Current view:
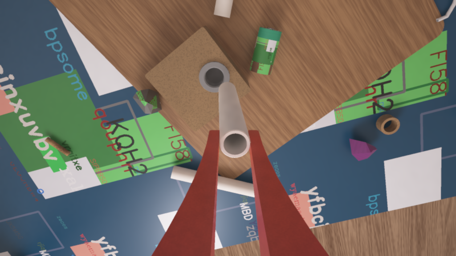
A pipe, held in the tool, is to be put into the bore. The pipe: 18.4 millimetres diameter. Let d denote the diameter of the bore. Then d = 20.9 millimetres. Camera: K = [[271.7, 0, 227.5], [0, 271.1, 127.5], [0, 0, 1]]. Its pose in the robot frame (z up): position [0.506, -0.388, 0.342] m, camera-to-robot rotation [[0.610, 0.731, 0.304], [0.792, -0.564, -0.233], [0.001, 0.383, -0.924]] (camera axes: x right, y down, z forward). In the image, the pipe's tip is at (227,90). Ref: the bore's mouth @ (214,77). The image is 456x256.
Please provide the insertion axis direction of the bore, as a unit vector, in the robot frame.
[0.00, 0.00, -1.00]
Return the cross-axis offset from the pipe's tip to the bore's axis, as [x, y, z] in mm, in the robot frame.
[-16.3, -5.5, 0.0]
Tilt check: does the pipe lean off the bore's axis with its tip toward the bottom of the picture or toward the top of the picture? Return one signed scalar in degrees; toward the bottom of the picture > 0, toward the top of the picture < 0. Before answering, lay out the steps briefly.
Tip at (227,90)
50 mm back along its center line: (229,103)
If it were straight, that would be at (227,104)
The difference has a component of 1.1 px toward the top of the picture
At about 1.08 px/mm, that's 1.1 / 1.08 = 1.0 mm
Its rear end leans asin(1.0 / 50) = 1° that way, so its tip points toward the bottom of the picture
=> 1
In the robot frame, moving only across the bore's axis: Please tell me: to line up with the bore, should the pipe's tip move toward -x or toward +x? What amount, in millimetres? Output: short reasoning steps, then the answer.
Move to the right ≈ -14.3 mm, along [0.61, 0.79, 0.00]
Move toward the bottom of the picture ≈ -9.6 mm, along [0.79, -0.61, 0.00]
x: -14.3 × 0.61 + -9.6 × 0.79 = -16.3 mm
=> 16.3 mm -x
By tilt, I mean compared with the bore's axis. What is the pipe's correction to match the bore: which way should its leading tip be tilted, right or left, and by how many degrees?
Right, 2 degrees
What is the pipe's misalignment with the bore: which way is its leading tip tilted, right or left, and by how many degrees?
Left, 2 degrees
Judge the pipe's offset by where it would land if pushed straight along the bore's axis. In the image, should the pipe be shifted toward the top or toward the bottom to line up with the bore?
Toward the top
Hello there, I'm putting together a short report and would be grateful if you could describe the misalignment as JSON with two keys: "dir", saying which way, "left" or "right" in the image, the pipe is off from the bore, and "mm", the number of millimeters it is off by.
{"dir": "right", "mm": 14.3}
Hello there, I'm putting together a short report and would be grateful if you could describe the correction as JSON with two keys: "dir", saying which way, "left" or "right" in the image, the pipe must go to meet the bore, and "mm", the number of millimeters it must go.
{"dir": "left", "mm": 14.3}
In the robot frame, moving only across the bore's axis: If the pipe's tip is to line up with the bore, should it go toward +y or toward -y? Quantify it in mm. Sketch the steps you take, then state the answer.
Move to the right ≈ -14.3 mm, along [0.61, 0.79, 0.00]
Move toward the bottom of the picture ≈ -9.6 mm, along [0.79, -0.61, 0.00]
y: -14.3 × 0.79 + -9.6 × -0.61 = -5.4 mm
=> 5.4 mm -y
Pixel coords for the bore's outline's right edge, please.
(223,77)
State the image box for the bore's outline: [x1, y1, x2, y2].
[204, 68, 223, 86]
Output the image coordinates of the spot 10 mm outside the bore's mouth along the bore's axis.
(213,79)
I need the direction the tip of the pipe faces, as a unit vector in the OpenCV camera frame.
[-0.04, -0.36, 0.93]
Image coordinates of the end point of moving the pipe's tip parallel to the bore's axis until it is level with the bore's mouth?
(227,85)
